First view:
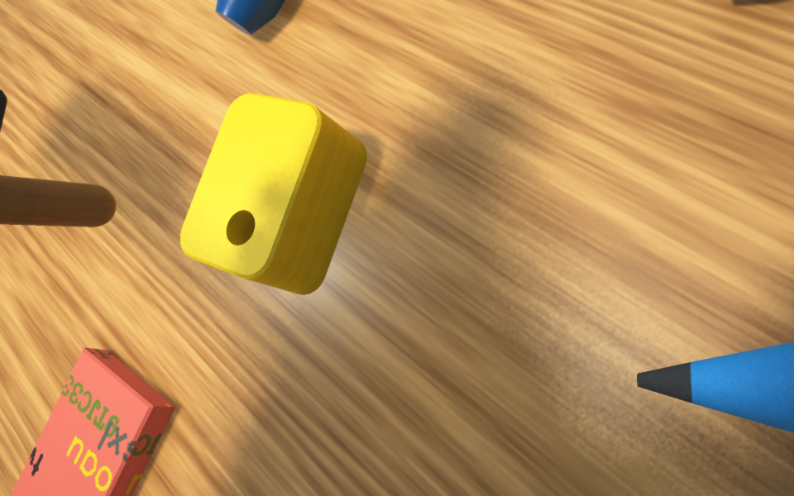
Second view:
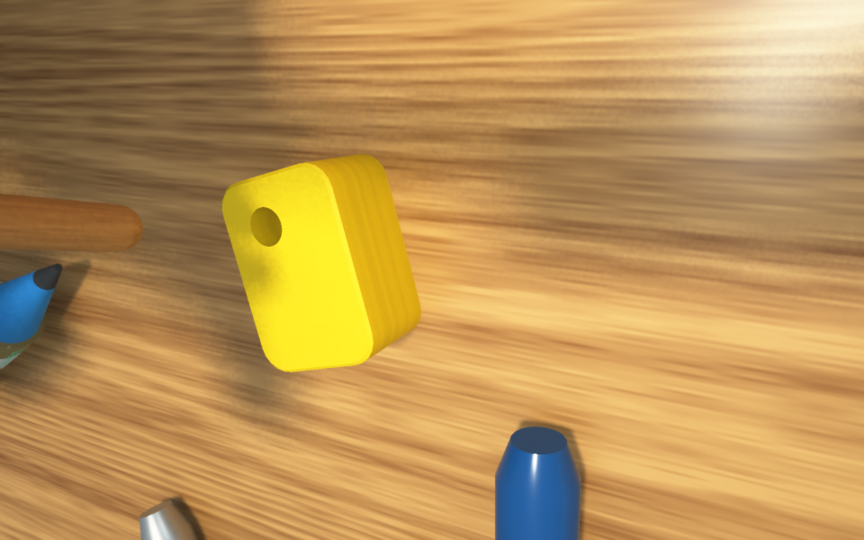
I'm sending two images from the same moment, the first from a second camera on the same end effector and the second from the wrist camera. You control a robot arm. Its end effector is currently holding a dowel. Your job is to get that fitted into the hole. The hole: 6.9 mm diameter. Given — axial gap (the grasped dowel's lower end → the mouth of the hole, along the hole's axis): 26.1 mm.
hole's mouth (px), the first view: (240, 227)
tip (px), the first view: (111, 206)
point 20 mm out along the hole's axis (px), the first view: (157, 194)
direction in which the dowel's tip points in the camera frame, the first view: [0.50, 0.00, 0.87]
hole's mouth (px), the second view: (266, 226)
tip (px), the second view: (137, 229)
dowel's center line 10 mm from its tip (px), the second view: (66, 225)
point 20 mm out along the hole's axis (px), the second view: (175, 251)
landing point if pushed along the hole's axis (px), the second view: (263, 201)
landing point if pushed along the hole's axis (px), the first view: (228, 247)
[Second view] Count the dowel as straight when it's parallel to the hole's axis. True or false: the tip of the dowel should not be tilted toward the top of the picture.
False
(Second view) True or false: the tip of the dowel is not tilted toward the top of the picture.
True
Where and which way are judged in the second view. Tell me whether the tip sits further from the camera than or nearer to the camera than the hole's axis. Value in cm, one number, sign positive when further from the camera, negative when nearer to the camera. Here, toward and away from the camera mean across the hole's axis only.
-0.1
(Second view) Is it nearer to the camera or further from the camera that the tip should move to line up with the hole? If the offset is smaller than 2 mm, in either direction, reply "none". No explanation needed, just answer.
none
